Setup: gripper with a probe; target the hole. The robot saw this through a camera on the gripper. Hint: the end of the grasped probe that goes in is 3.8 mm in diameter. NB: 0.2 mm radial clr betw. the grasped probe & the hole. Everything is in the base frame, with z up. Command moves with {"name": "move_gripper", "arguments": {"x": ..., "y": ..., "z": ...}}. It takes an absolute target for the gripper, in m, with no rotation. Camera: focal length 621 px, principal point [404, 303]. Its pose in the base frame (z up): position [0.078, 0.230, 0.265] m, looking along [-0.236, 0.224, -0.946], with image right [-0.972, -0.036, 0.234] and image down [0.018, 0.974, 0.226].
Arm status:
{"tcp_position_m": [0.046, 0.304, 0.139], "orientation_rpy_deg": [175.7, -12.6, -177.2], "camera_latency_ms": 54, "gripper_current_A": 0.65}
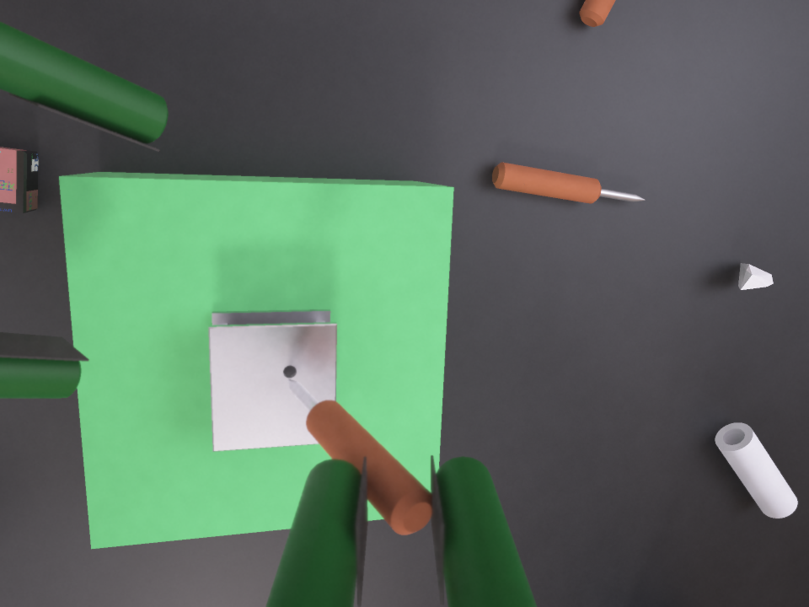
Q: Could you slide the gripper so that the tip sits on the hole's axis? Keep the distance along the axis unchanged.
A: {"name": "move_gripper", "arguments": {"x": 0.045, "y": 0.302, "z": 0.139}}

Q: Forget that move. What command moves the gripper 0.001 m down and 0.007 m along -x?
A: {"name": "move_gripper", "arguments": {"x": 0.039, "y": 0.304, "z": 0.138}}

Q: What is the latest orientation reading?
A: [175.7, -12.6, -177.2]
